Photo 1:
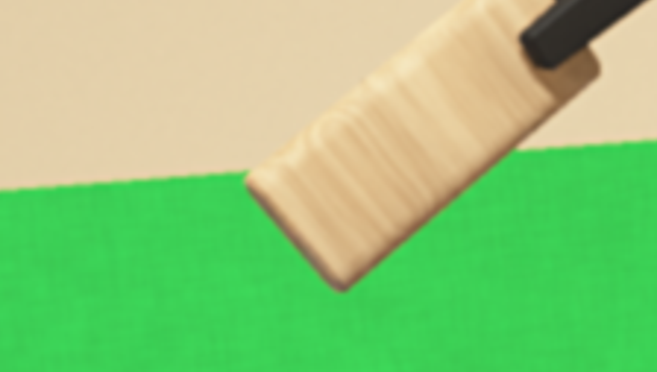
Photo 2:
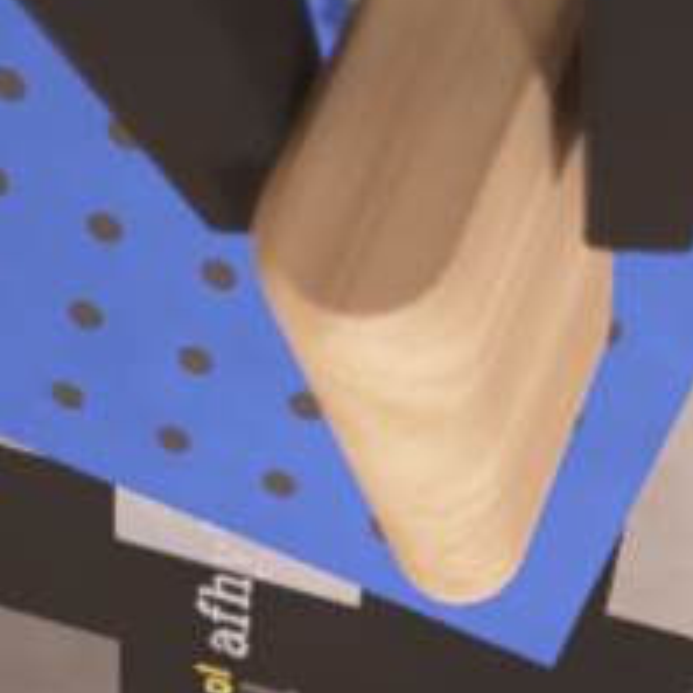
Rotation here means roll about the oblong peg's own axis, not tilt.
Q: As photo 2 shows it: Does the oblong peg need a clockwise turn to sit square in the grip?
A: no

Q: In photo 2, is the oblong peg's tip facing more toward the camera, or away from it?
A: away

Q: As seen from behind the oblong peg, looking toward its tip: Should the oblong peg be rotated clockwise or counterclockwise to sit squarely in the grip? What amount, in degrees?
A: counterclockwise, 18 deg

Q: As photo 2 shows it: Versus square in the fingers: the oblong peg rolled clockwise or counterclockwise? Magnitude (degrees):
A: clockwise, 18 deg
